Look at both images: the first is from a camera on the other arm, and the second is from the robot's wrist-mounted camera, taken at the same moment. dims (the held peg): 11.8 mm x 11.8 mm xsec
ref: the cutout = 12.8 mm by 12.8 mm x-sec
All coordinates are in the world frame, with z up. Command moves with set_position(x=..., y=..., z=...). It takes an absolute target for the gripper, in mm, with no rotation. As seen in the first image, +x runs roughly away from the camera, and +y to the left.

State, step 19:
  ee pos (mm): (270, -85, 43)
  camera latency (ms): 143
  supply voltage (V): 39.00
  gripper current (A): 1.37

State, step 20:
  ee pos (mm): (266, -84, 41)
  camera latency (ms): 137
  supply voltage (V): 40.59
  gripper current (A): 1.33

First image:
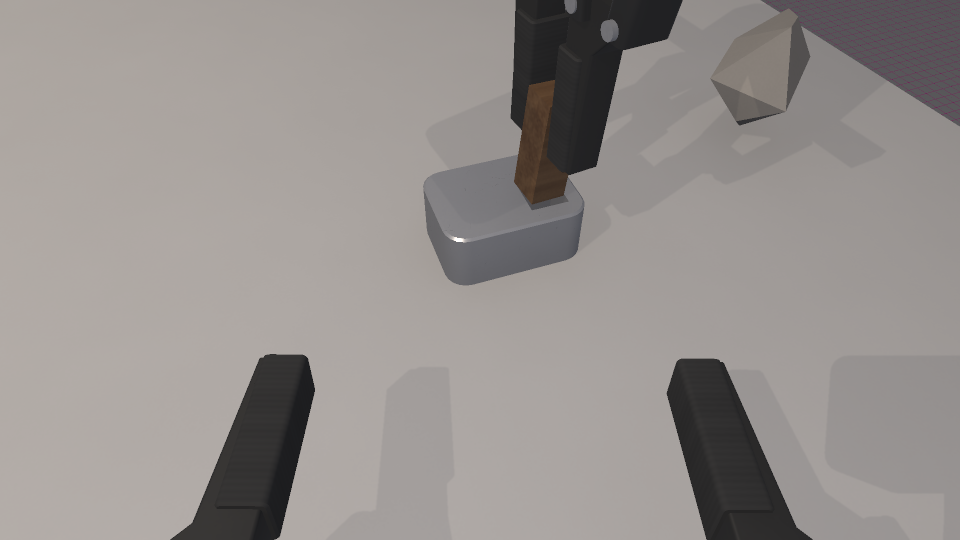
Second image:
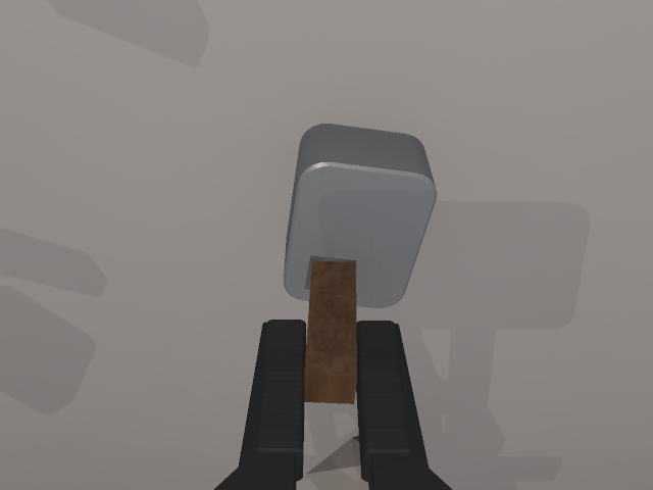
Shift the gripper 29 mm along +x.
set_position(x=295, y=-84, z=41)

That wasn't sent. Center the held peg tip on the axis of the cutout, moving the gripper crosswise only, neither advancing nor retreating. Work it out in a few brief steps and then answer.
Now at (266, -84, 41)
Move by (0, -1, 0)
x: 266 + 0 = 266
y: -84 - 1 = -85
z: 41 + 0 = 41
Answer: set_position(x=266, y=-85, z=41)

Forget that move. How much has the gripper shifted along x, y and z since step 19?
(-4, 1, -2)

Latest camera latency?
137 ms
